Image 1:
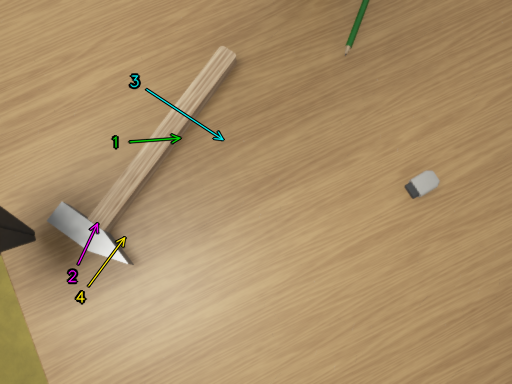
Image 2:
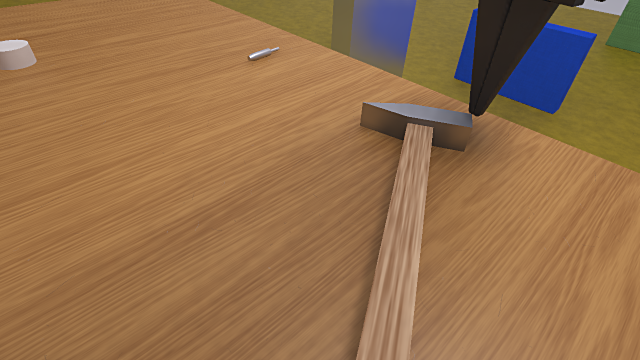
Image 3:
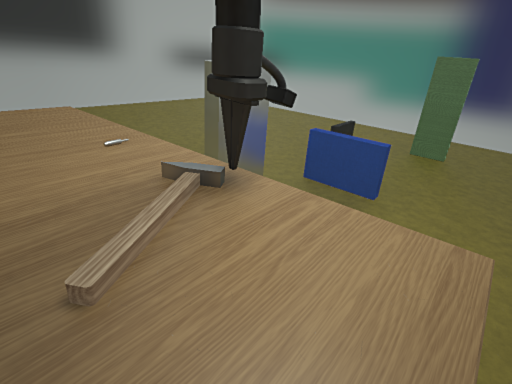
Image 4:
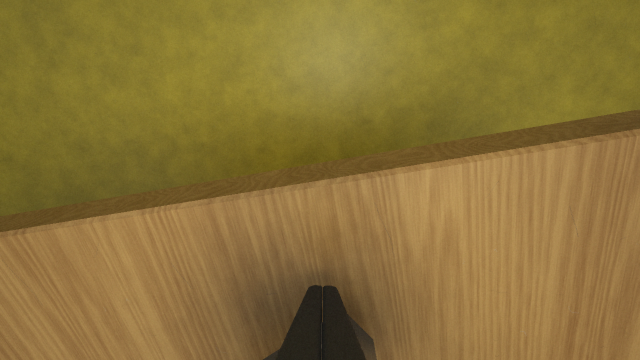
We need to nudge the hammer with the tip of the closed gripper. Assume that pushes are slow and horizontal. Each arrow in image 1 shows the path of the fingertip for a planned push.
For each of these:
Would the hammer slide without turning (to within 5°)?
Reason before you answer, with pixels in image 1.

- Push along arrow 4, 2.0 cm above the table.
Center of mass: (99, 218)
Path: (88, 286) to (124, 237)
Looking along the push, its line passes 3.6 cm right of the center of mass.
Pushing on the right turns it counterclockwise.
Answer: No
